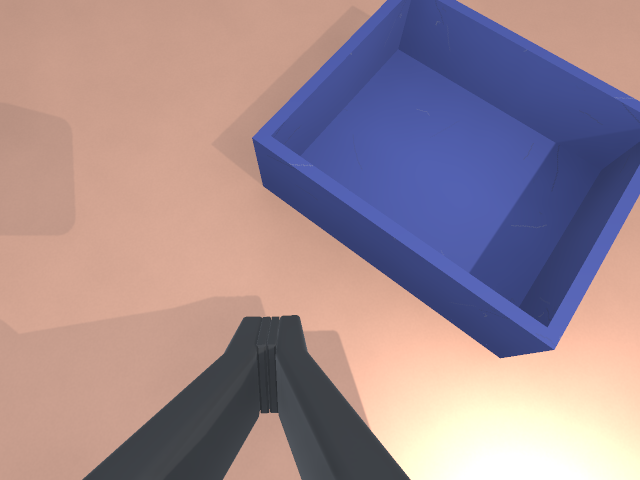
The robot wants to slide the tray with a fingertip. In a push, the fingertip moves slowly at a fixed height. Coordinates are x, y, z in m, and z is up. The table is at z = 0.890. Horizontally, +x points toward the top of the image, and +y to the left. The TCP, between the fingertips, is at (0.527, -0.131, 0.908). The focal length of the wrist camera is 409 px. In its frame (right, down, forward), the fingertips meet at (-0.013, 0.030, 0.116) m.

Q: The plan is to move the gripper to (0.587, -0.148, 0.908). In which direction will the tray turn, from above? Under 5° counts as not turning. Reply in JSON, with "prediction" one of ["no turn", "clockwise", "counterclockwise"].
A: {"prediction": "clockwise"}

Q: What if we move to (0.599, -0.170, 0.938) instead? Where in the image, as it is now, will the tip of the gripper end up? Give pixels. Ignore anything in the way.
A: (414, 70)

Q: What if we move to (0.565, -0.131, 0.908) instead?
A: (277, 224)

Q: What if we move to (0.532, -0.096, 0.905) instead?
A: (151, 329)

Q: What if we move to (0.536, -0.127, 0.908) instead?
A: (258, 316)
